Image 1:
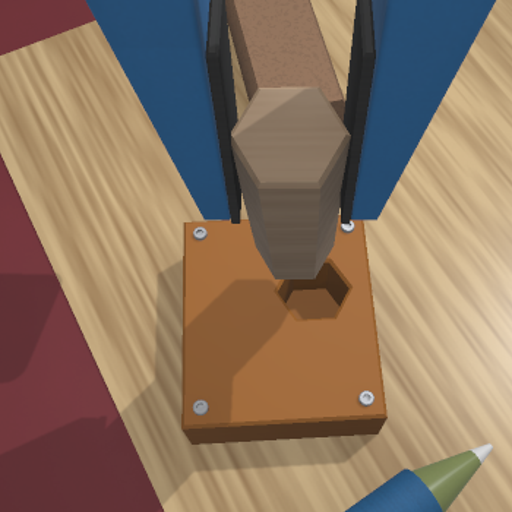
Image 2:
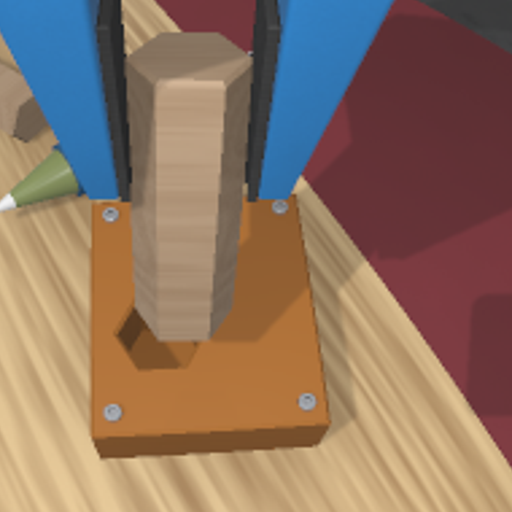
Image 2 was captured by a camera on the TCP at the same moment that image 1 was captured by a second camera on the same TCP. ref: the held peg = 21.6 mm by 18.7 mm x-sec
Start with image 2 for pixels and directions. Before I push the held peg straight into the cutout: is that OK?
No. Swing the held peg's tail end 2 degrees to the left and 14 degrees toward the viewer, pivoting on its tip. Roll it 3 degrees anticlockwise, as seen from its tail end. Shift the held peg 6 mm to the left and 4 mm away from the viewer. Then guide it straight in.
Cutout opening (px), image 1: (313, 289)
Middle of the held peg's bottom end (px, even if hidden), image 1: (294, 247)
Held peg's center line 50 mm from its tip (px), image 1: (290, 168)
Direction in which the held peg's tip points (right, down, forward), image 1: [0.02, 0.13, 0.99]
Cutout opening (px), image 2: (160, 330)
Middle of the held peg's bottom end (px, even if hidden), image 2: (183, 310)
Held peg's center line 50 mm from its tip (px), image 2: (188, 121)
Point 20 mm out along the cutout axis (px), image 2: (157, 291)
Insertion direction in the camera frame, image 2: [0.00, 0.41, 0.91]
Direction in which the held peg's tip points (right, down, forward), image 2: [-0.02, 0.62, 0.79]
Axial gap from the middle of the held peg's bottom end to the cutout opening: 18 mm
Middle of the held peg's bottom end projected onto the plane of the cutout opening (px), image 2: (184, 344)
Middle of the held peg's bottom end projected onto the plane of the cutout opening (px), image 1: (294, 278)
